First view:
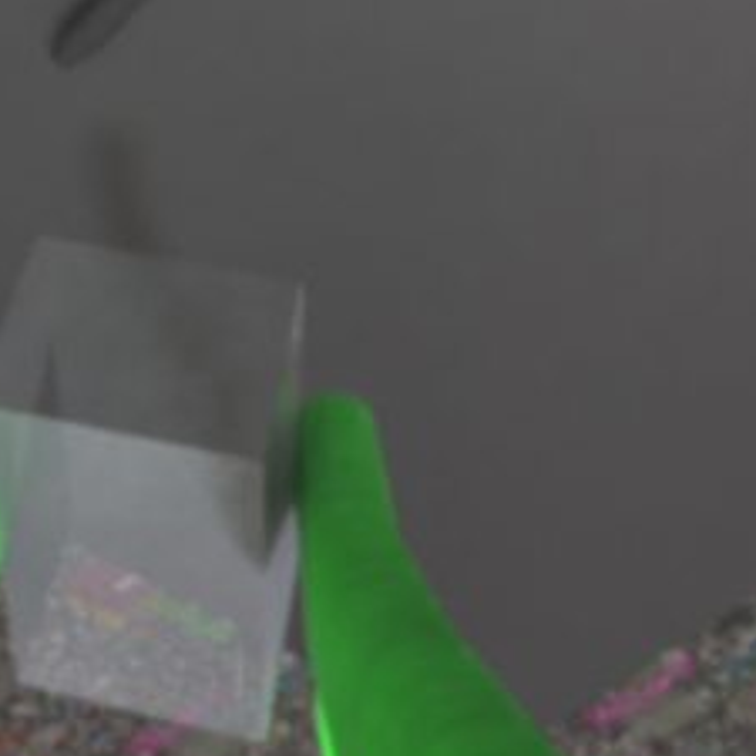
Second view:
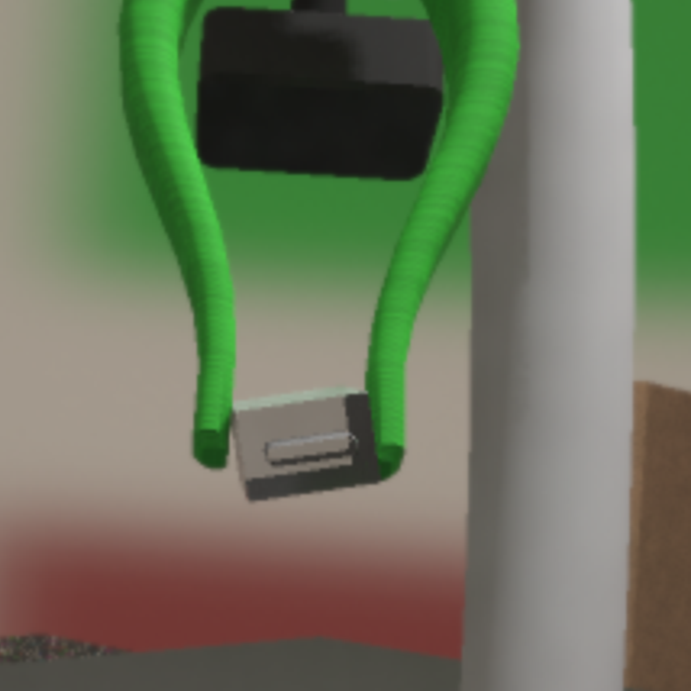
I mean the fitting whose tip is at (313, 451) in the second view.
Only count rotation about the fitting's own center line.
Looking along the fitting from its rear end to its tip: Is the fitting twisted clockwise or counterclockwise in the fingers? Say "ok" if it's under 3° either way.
Clockwise

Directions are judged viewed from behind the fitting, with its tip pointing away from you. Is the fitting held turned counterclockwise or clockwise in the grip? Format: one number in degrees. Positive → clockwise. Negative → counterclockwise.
13

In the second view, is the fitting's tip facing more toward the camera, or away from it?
Toward
